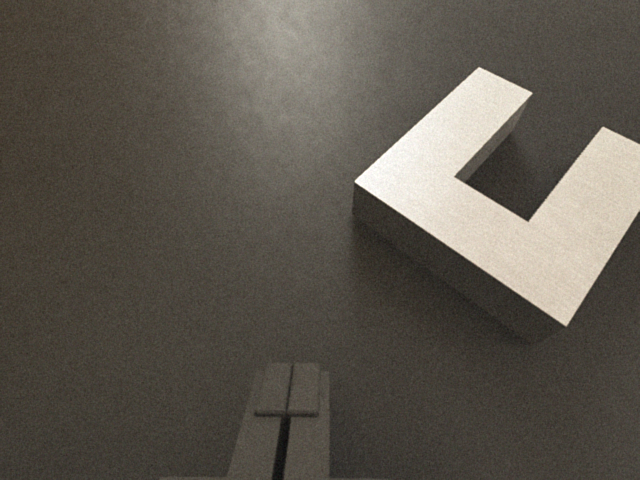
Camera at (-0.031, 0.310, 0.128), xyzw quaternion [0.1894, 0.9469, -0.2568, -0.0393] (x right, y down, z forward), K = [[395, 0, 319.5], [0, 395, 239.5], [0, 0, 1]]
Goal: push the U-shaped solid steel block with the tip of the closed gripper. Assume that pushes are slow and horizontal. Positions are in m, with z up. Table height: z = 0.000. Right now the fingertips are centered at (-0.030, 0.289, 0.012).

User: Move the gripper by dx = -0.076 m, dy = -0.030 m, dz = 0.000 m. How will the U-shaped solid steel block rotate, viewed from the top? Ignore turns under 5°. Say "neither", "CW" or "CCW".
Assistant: neither

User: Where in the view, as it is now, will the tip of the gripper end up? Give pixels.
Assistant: (468, 216)
